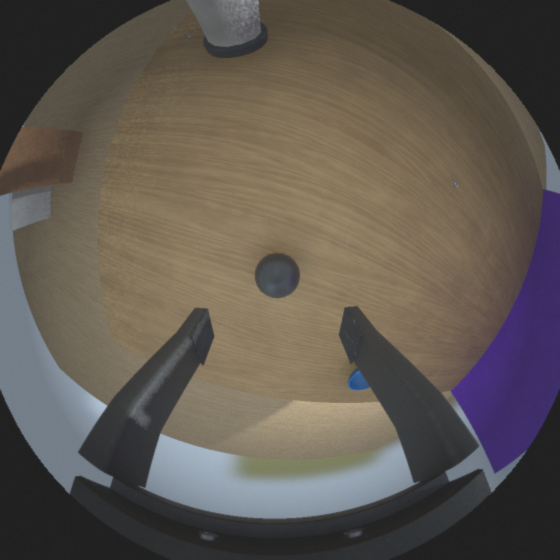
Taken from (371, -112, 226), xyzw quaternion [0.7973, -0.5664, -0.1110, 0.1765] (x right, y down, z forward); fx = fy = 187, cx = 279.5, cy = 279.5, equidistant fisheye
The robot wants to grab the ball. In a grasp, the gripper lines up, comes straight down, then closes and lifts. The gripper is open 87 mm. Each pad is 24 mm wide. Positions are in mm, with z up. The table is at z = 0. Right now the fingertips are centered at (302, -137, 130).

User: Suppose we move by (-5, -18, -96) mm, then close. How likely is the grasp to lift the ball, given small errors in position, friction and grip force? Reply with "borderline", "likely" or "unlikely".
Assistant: borderline

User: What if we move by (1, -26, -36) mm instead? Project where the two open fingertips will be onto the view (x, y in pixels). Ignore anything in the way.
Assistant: (254, 304) and (354, 302)

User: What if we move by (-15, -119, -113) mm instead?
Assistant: (323, 302) and (379, 300)
